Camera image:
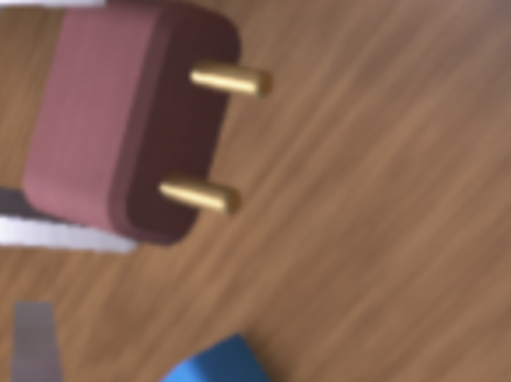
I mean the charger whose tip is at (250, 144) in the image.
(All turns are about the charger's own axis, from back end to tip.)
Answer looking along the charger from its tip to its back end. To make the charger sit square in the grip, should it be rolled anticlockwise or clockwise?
Anticlockwise
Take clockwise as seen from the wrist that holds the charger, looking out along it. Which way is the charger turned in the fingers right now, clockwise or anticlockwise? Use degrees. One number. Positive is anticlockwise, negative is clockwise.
29
